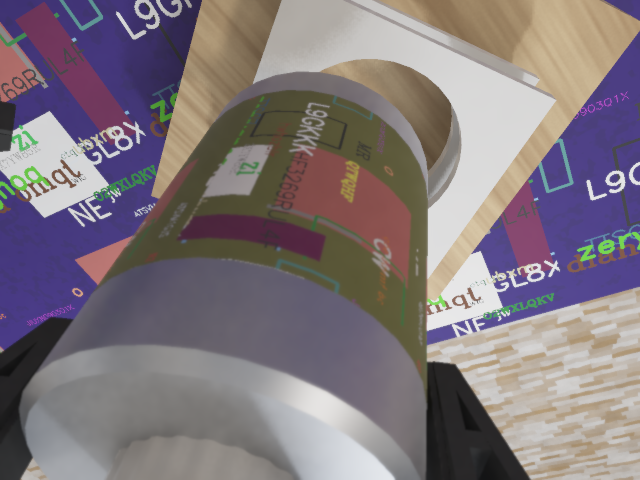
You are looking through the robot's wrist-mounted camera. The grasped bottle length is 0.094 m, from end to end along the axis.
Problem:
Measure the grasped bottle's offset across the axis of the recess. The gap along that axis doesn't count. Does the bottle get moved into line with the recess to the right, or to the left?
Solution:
right
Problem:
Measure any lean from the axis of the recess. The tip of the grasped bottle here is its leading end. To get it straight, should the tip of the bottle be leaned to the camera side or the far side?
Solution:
Lean it 3° to the far side.
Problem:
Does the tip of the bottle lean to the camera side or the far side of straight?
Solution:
It leans to the camera side, by 3°.
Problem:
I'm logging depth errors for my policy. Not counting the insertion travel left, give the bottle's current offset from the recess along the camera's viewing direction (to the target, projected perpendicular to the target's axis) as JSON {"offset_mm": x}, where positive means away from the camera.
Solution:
{"offset_mm": -7.9}
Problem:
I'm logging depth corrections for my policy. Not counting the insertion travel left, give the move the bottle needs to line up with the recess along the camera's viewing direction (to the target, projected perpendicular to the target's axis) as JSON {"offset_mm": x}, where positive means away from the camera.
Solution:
{"offset_mm": 7.9}
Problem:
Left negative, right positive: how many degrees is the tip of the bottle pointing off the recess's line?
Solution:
5°
